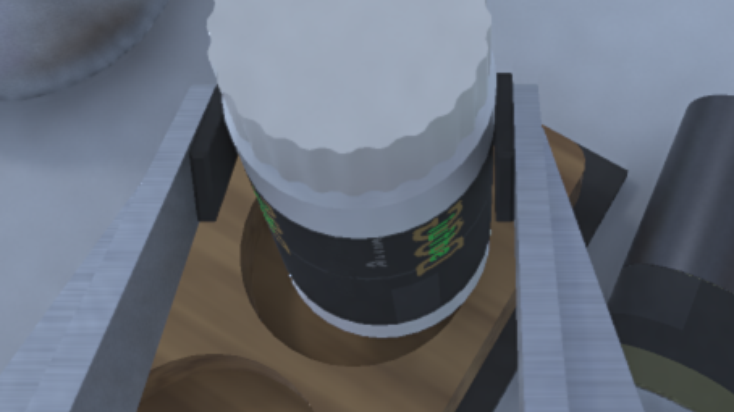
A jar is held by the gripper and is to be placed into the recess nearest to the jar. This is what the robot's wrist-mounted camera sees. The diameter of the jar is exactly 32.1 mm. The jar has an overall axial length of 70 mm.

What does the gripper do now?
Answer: Shift the jar 5 mm to the left. Then guide it straight in.
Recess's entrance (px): (359, 244)
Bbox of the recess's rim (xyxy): [240, 134, 478, 365]
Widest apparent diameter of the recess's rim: 242 px
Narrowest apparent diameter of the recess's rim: 227 px
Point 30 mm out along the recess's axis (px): (339, 178)
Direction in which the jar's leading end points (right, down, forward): [-0.01, 0.51, 0.86]
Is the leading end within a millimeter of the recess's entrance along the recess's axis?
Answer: No
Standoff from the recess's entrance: 3 mm
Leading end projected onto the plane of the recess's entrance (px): (389, 245)
